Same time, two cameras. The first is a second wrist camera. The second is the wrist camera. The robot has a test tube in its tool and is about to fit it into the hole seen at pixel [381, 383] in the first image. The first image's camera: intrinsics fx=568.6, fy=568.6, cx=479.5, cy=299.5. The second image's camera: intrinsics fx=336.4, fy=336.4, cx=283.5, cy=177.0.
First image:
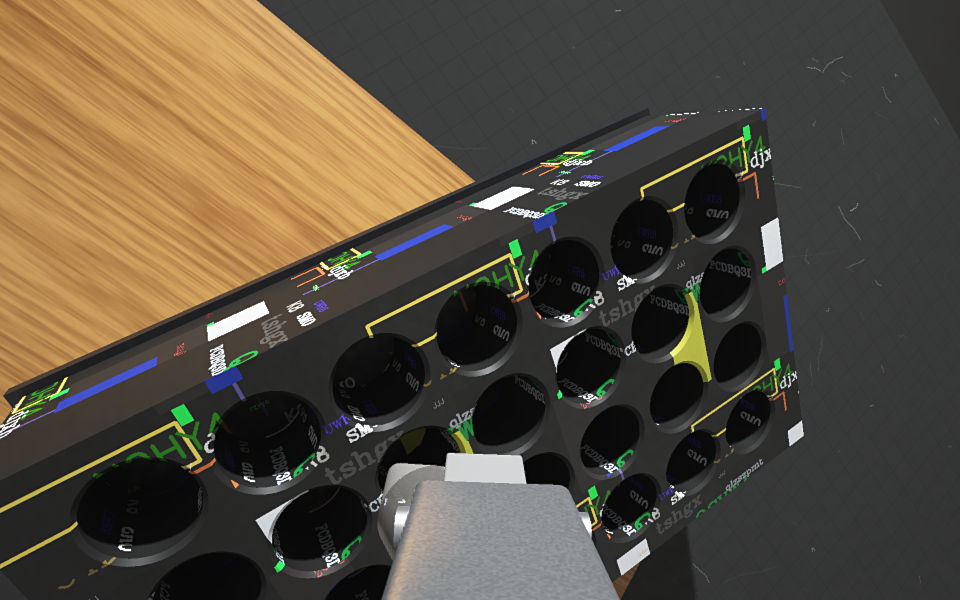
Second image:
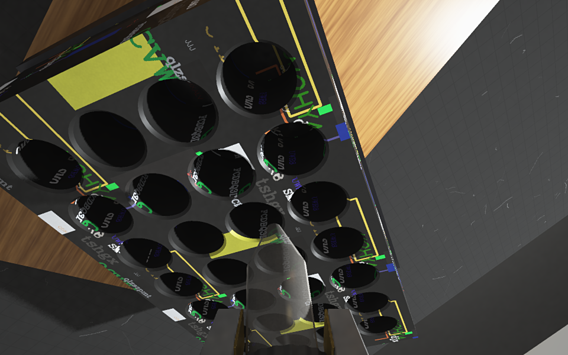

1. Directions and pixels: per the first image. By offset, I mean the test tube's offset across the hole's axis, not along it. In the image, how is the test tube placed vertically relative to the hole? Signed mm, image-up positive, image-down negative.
-19 mm
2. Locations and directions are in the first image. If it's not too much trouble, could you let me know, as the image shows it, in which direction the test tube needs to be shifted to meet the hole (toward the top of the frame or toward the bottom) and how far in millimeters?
Toward the top of the frame, 19 mm
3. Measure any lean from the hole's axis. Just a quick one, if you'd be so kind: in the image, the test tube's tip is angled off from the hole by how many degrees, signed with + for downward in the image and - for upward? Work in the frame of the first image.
+4°
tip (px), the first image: x=397, y=473
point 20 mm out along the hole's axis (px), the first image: x=407, y=414
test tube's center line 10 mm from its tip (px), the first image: x=411, y=492
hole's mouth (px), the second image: x=318, y=204
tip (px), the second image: x=273, y=227
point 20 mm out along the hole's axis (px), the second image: x=323, y=242
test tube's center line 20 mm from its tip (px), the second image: x=276, y=270
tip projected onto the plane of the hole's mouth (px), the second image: x=274, y=205
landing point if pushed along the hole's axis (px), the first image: x=383, y=450
